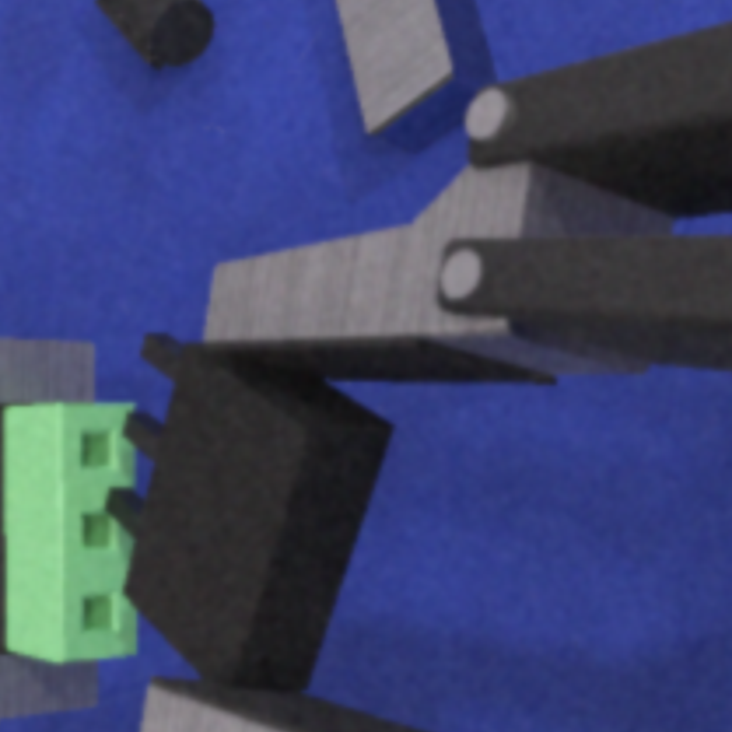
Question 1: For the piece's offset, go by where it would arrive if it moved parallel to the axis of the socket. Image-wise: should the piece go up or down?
Down
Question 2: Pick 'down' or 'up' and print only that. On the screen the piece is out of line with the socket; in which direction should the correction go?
down
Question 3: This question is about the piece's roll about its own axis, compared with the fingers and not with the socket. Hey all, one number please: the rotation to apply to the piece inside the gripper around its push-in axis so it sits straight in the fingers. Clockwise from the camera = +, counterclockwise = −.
12°
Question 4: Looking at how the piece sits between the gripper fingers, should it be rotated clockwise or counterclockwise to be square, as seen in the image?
Clockwise
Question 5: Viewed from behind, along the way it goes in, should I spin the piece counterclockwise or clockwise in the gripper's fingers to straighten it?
clockwise
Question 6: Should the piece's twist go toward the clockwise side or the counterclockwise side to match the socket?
clockwise
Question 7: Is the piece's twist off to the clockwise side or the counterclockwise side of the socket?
counterclockwise
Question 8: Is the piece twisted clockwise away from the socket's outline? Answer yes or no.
No
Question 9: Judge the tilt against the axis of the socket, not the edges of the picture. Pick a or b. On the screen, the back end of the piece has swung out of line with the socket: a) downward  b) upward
a
